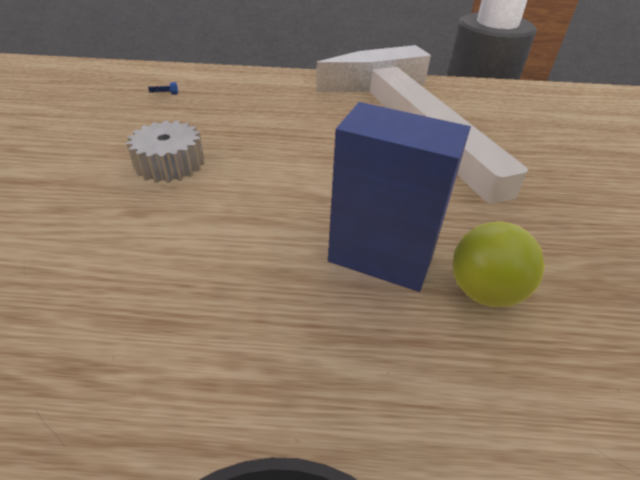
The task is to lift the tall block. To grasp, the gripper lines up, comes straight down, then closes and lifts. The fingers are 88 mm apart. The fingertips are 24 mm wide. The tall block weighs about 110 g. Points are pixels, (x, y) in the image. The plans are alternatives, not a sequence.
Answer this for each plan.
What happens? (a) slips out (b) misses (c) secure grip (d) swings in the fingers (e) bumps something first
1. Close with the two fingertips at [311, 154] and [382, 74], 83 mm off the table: b
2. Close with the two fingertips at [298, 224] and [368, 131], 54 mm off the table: c
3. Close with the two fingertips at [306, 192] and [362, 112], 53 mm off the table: a
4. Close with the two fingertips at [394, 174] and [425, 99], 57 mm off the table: e
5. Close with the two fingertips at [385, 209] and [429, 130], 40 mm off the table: e
